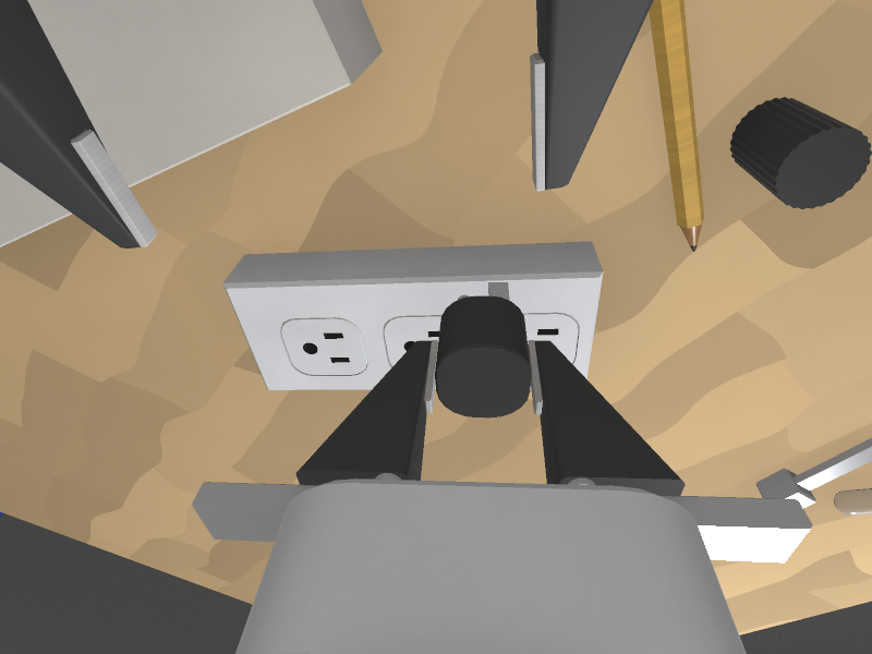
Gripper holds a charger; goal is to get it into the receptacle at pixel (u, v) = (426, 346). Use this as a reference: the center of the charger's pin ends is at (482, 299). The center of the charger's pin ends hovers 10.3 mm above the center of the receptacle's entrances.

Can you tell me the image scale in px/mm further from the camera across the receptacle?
1.9

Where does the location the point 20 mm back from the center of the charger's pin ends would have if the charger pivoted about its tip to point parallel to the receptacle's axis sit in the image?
(482, 337)

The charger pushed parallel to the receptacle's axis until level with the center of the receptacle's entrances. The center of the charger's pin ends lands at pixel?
(482, 282)

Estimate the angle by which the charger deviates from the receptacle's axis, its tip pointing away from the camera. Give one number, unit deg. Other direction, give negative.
0

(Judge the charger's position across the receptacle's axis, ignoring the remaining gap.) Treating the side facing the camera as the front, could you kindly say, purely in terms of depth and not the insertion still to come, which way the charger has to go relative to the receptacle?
Toward the back

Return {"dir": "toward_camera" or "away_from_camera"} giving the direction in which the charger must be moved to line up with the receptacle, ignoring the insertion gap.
{"dir": "away_from_camera"}

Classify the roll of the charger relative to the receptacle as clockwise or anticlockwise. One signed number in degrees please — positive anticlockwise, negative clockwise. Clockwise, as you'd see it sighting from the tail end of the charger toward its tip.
-1

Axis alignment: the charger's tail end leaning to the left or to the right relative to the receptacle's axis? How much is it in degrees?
0°
